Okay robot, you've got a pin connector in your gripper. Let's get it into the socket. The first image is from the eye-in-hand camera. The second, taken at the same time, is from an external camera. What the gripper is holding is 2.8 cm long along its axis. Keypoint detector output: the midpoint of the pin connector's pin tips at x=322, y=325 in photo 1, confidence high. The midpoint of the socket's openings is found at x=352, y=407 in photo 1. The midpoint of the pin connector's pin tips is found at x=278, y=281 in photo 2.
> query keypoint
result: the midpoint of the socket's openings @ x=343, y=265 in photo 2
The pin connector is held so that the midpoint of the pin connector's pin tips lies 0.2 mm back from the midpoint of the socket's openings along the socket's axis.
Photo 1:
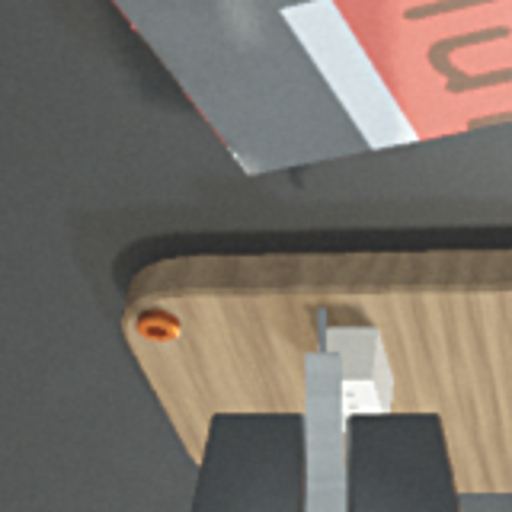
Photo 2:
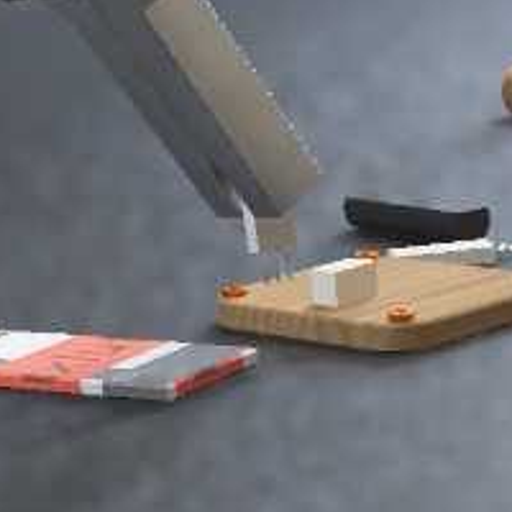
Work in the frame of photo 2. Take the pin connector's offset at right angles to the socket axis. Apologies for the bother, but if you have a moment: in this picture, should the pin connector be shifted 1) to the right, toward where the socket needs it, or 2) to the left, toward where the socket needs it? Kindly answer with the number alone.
1
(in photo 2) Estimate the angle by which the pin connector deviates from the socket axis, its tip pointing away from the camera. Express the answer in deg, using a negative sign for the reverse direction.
-6
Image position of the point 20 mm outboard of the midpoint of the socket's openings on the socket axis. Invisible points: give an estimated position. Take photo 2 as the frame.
x=336, y=162
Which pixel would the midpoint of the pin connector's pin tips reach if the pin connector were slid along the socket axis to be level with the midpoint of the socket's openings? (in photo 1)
x=322, y=323
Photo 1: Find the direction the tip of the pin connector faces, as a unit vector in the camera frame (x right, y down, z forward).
[-0.02, -0.84, 0.54]
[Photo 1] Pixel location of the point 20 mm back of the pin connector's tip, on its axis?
x=326, y=501
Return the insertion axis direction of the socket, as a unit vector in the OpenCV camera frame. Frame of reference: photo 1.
[0.11, -0.85, 0.52]
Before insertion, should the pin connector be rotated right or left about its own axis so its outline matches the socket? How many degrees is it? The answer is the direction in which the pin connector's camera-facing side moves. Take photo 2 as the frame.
right, 11°
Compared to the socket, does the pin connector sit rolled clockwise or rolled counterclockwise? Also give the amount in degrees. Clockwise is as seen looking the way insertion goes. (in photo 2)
clockwise, 11°
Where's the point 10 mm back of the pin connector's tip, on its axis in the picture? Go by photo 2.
x=270, y=228
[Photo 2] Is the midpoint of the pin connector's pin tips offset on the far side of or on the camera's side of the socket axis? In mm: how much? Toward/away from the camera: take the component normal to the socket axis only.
camera's side, 12.2 mm
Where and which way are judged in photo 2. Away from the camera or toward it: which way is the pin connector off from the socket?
toward
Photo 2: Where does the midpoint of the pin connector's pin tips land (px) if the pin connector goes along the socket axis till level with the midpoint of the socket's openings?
x=278, y=282
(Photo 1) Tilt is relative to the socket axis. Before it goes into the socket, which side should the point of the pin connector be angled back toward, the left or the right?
It should be angled back toward the right.
